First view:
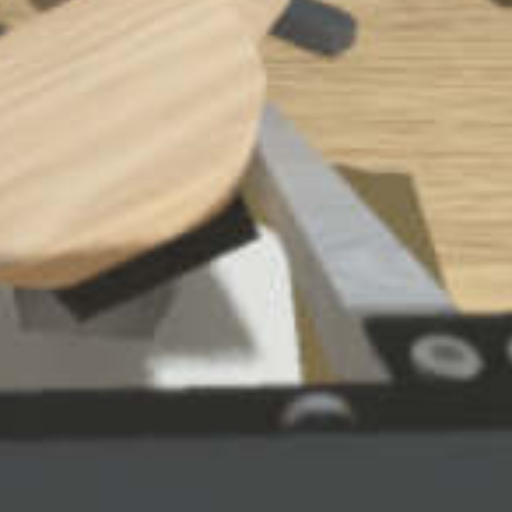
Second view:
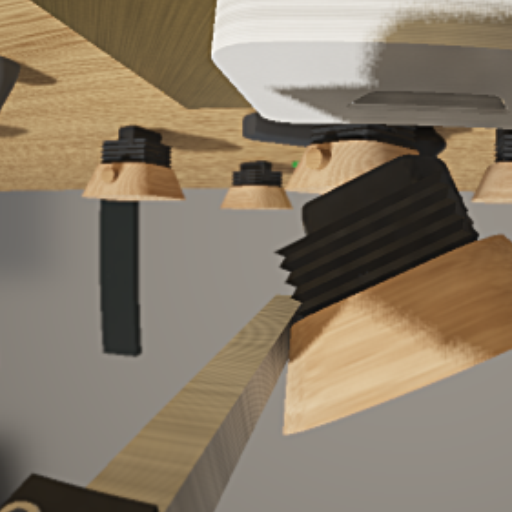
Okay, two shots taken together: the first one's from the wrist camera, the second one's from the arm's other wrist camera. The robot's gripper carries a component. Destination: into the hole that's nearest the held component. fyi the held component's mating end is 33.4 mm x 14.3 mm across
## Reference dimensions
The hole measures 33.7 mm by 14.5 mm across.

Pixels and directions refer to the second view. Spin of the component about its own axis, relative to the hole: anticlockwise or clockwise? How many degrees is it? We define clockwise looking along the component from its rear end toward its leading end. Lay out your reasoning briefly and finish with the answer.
Across its leading end, its midline runs from (296, 219) to (432, 151)
Matched to the hole, that would run from (289, 215) to (433, 158)
So it's rolled about 16° anticlockwise
Answer: 16 degrees anticlockwise

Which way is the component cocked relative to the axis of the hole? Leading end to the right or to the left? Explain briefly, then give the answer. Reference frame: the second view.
Leading end at (362, 186)
30 mm back along its center line: (422, 326)
If it were straight, that would be at (360, 336)
The difference has a component of 62.0 px to the right
At about 5.12 px/mm, that's 62.0 / 5.12 = 12.1 mm
Its rear end leans asin(12.1 / 30) = 24° that way, so its leading end points to the left
Answer: Left

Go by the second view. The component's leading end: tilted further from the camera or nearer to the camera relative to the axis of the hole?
Further
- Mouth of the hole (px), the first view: (88, 301)
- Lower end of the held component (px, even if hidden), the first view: (163, 238)
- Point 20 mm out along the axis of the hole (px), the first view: (85, 222)
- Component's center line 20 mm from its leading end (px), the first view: (117, 172)
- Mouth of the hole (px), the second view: (432, 102)
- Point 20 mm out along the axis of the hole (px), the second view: (431, 199)
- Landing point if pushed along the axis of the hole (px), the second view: (364, 100)
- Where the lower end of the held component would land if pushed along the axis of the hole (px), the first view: (162, 308)

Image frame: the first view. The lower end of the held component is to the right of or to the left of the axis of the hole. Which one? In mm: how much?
13.9 mm right

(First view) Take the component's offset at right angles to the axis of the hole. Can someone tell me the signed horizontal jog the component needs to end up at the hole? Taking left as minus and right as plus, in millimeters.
-13.9 mm
